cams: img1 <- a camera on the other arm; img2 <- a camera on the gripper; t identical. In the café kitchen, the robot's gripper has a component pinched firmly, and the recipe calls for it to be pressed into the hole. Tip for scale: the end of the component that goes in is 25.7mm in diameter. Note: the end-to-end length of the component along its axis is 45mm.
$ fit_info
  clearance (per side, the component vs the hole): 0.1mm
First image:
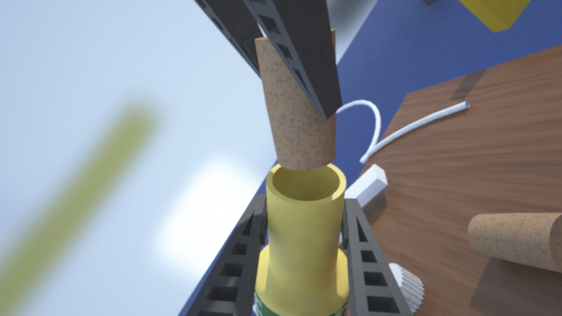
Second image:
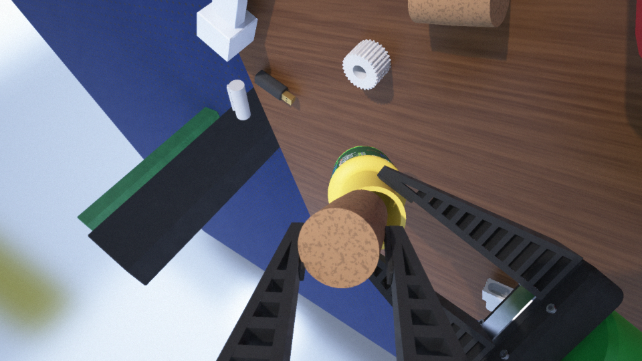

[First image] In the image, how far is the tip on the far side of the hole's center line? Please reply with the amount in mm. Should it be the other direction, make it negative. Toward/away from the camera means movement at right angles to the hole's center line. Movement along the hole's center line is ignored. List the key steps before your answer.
The first image: tip at [306, 158], hole at [305, 179]
The second image: tip at [361, 214], hole at [372, 219]
Let g be the gap along the axis, d the offset away from the first image's camera, and s the offset to the right in the first image
s ≈ -0.1 mm
In the first image it looks 8.2 mm out along the axis: 0.81 g + 0.59 d = 8.2
In the second image it looks -2.8 mm out along the axis: 0.28 g - 0.74 d - 0.61 s = -2.8
Solving: g = 5.7 mm, d = 6.0 mm
=> 6.0
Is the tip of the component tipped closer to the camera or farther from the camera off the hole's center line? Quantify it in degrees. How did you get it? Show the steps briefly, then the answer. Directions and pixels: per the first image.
If it were straight, the component would be seen about 57° from end-on
It's seen about 67° from end-on
Its back end leans 67 - 57 = 10° farther from the camera, so its tip points closer to the camera
=> Closer, 10°
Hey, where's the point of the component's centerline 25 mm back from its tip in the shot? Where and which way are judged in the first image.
[300, 94]
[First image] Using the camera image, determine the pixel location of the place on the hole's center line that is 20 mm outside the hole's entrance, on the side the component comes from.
[307, 133]
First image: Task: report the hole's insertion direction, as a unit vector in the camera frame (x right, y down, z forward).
[0.01, 0.84, 0.54]
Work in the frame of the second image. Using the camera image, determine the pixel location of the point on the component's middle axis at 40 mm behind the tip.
[341, 243]
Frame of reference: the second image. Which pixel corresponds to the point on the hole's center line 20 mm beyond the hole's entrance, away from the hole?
[374, 232]
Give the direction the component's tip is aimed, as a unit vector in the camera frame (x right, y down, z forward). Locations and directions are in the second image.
[0.28, -0.16, 0.95]
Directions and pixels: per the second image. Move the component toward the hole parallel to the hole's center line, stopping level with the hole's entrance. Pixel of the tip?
[361, 211]
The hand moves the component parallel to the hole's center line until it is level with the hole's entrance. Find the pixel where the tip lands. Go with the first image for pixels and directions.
[305, 170]
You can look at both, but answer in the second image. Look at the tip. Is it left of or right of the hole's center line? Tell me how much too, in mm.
Left, 4.1 mm
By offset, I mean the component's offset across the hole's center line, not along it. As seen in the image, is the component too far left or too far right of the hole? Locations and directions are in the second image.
Too far left
